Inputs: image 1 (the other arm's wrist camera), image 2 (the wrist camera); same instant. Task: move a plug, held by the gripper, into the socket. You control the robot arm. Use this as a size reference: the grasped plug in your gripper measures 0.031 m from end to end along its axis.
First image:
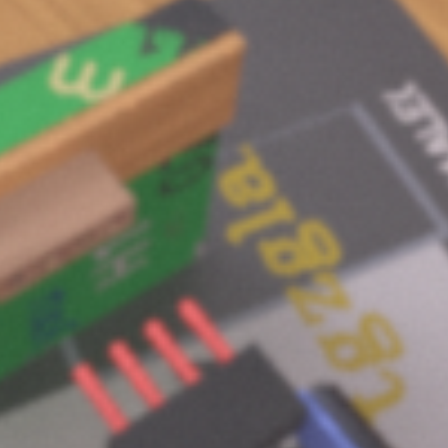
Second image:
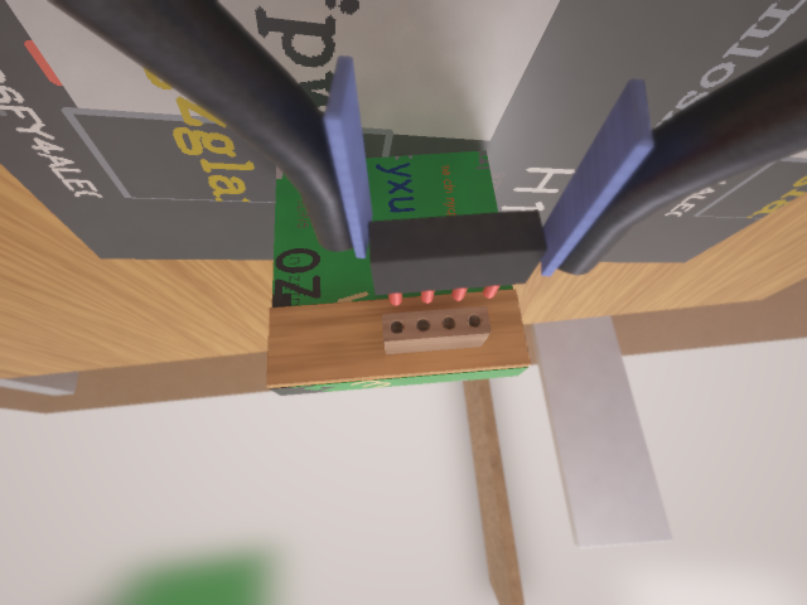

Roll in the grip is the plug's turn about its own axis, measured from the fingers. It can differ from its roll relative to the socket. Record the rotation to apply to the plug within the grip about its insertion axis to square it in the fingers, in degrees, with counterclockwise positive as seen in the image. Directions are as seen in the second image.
-11°
